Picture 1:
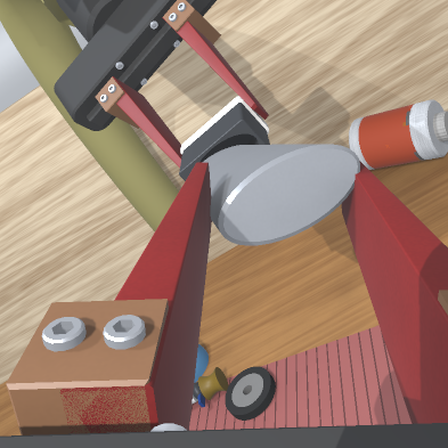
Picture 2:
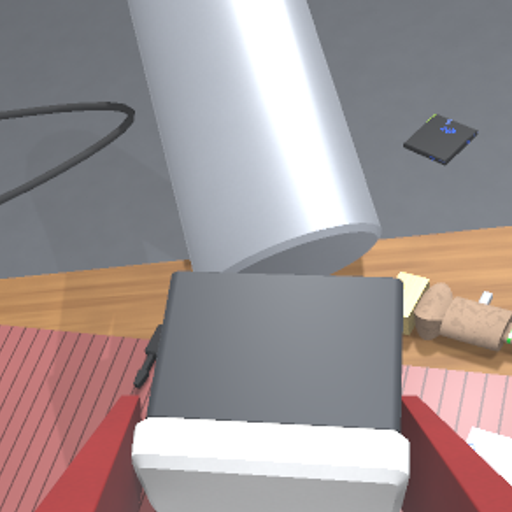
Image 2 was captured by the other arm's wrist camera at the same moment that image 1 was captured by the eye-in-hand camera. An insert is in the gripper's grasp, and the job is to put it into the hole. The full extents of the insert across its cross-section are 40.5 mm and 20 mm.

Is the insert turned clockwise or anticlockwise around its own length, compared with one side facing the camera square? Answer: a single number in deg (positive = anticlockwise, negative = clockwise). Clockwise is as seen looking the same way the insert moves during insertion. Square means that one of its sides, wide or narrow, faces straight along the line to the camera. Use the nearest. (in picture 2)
-9
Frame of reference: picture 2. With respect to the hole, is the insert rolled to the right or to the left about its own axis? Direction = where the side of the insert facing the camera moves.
left
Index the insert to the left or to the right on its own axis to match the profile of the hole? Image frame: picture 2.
right
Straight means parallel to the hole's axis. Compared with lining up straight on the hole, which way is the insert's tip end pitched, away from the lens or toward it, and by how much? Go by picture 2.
Away from the lens, 9°
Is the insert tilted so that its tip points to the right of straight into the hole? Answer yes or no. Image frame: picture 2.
yes
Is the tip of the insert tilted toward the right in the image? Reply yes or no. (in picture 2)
yes
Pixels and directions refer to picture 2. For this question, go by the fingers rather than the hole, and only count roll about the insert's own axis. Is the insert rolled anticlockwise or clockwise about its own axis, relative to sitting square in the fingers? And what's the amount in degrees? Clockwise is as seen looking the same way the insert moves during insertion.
anticlockwise, 25 degrees
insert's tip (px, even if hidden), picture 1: (225, 170)
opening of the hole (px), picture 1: (225, 163)
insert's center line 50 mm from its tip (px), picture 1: (242, 176)
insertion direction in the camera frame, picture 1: [-0.05, -0.43, 0.90]
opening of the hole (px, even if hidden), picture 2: (287, 310)
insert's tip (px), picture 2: (289, 271)
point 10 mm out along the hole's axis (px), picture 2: (291, 271)
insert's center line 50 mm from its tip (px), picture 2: (235, 80)
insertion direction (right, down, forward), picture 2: [-0.11, 0.89, -0.44]
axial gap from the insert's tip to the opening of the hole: 10.0 mm
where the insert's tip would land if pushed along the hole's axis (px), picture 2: (285, 310)
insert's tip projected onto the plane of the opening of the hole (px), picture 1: (225, 162)
